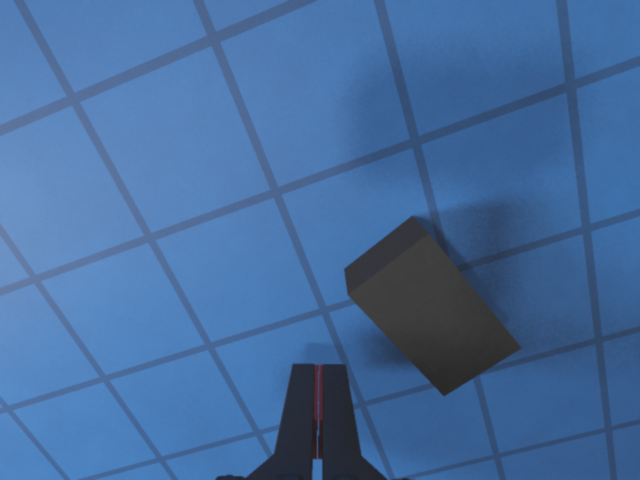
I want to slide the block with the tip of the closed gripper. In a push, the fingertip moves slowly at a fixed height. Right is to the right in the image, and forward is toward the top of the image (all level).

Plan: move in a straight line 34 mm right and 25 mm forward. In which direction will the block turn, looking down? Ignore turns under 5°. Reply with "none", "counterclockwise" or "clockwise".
none

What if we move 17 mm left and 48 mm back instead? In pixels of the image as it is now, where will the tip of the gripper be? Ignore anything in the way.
(279, 472)

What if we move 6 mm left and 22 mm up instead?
(300, 433)
